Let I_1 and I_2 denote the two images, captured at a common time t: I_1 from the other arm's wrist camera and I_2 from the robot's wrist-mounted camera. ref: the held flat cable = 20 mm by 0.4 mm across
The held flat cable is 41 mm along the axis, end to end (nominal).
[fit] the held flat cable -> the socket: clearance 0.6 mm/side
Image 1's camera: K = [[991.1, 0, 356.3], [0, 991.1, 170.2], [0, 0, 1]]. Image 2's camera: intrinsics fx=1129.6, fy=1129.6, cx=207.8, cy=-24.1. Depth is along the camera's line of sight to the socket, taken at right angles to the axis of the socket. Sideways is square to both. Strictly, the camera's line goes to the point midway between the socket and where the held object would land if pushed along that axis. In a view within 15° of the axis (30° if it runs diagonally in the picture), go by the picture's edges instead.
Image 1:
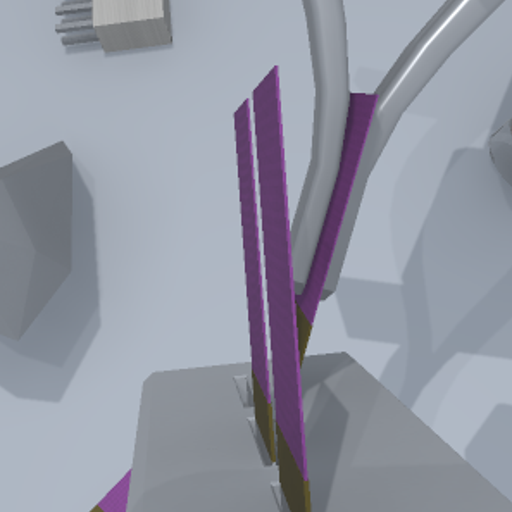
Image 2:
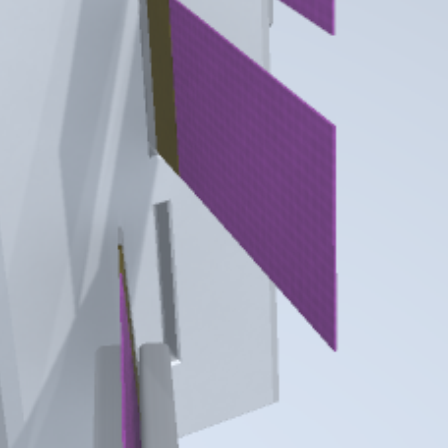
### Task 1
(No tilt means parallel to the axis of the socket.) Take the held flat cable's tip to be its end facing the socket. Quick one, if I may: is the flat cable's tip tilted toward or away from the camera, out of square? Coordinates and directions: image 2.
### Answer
Away
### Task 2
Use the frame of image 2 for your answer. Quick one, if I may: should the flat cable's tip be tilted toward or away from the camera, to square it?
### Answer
Toward
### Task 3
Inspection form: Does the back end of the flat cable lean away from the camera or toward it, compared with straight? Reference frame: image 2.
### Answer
The back end leans 14° toward the camera.
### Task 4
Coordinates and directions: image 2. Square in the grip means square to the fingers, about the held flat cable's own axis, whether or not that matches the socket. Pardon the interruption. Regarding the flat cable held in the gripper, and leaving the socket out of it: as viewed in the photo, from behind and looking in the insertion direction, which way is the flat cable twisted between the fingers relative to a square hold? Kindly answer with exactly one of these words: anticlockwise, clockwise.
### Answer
anticlockwise
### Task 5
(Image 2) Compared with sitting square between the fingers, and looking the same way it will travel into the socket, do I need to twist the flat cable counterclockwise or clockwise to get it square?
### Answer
clockwise
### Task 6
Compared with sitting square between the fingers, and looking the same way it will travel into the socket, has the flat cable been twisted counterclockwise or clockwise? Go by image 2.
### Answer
counterclockwise
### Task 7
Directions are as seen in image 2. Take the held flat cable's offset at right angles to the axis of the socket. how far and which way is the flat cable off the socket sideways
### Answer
4.8 mm left
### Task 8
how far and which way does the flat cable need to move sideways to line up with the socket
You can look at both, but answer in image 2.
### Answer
4.8 mm right
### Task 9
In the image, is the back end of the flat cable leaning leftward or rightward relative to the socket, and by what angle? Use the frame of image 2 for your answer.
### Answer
Leftward, 15°
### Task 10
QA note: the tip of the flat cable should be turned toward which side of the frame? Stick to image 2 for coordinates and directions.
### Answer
Left
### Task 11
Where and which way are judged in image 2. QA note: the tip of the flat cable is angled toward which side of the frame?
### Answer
Right
